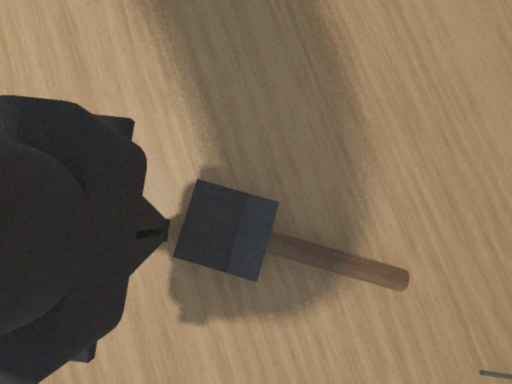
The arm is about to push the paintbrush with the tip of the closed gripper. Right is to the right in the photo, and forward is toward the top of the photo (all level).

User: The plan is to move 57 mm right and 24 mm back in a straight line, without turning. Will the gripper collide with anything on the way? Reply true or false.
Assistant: true
